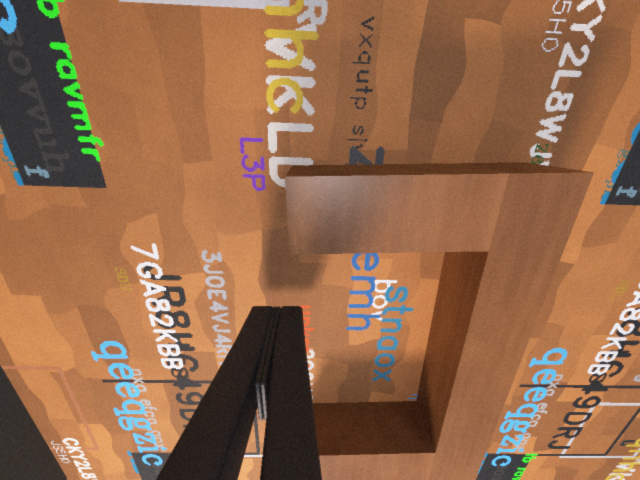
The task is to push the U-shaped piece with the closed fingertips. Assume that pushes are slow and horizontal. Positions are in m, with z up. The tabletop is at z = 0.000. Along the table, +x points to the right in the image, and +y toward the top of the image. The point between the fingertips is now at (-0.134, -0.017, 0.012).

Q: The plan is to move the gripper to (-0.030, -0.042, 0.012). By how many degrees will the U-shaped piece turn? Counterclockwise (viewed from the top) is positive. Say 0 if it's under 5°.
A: 0
